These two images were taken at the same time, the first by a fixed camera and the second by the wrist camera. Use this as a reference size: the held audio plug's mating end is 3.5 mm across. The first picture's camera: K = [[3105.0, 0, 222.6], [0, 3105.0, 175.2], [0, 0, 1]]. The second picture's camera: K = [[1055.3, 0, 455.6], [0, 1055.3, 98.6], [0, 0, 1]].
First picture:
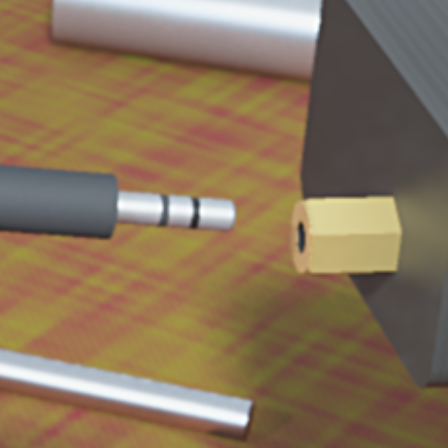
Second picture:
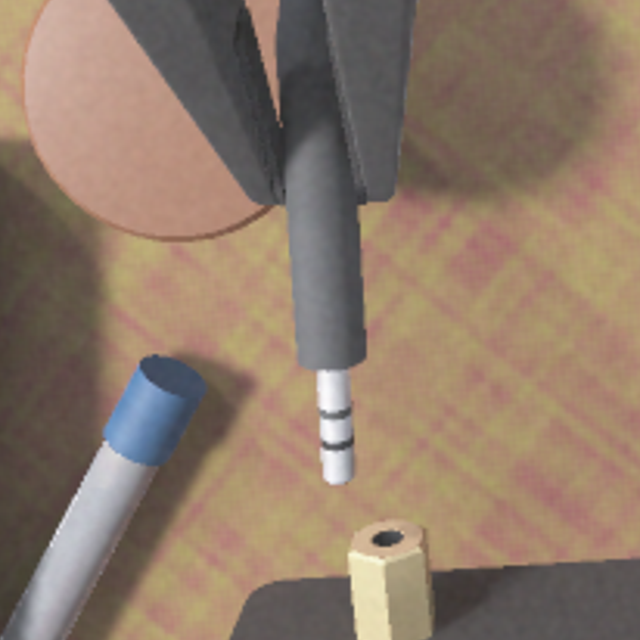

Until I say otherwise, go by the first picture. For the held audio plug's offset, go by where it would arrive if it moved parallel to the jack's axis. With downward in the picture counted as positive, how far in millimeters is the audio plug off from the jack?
-3 mm
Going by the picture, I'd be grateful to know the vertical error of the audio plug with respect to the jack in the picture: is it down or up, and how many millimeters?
Up, 3 mm
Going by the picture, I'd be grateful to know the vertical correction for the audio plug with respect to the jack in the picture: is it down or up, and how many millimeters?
Down, 3 mm
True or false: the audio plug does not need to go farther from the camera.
False
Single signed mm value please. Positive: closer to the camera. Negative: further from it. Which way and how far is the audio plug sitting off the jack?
5
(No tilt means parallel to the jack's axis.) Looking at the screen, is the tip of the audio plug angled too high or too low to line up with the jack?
Too low
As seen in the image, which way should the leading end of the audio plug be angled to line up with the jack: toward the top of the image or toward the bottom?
top
